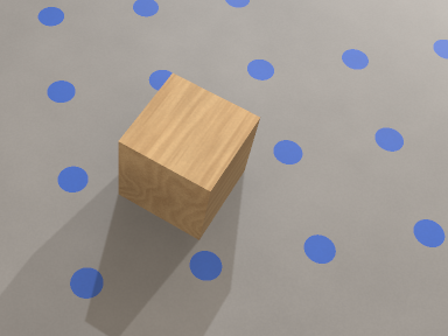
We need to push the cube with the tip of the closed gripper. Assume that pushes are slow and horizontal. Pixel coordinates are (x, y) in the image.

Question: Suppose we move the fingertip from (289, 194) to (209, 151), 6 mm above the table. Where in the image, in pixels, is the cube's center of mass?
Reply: (186, 157)

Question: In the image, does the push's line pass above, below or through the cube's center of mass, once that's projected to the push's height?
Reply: Above it

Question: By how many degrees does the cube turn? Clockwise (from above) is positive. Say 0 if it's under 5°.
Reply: -50
